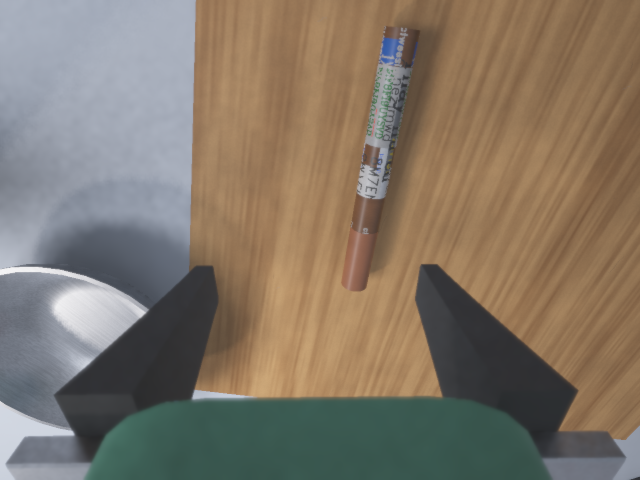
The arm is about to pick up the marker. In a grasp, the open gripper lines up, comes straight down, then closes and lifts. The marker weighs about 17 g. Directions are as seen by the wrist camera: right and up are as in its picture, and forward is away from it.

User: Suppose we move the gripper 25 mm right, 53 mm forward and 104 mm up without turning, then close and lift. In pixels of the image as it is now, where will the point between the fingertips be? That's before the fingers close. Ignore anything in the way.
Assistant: [370, 45]

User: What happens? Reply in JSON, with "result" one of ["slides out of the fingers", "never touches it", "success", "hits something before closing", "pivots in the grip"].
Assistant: {"result": "success"}

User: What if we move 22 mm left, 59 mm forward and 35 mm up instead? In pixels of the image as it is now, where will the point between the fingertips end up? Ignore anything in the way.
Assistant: [272, 194]

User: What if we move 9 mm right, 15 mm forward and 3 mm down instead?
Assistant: [343, 286]

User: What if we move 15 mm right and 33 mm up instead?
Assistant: [364, 179]

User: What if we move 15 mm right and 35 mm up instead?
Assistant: [363, 173]

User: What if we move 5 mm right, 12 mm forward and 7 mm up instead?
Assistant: [331, 257]

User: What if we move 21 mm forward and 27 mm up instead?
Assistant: [317, 203]

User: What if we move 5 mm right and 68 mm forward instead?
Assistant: [328, 267]

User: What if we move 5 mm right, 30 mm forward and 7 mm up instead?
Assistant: [329, 256]
